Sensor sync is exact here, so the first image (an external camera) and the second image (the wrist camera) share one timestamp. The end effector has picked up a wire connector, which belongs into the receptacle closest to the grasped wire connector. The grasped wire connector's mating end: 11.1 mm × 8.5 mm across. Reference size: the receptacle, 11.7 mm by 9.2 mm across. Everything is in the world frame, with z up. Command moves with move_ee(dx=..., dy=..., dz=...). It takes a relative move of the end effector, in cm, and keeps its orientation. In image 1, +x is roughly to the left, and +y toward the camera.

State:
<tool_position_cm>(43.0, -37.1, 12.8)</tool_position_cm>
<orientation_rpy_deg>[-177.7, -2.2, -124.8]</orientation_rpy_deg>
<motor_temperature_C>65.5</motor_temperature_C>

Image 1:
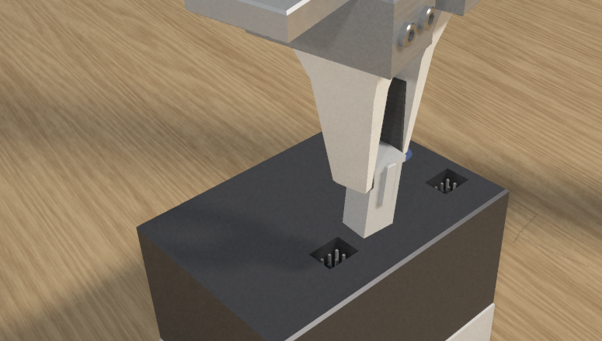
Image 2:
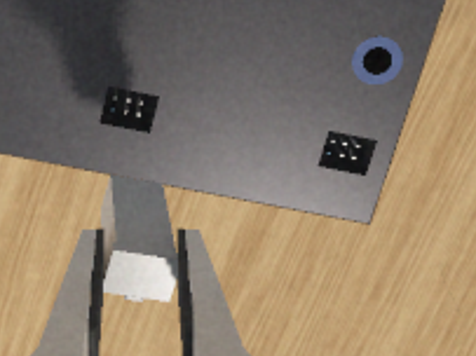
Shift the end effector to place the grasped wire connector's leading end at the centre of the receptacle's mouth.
move_ee(dx=0.9, dy=-0.7, dz=-1.6)
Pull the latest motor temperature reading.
65.5 C
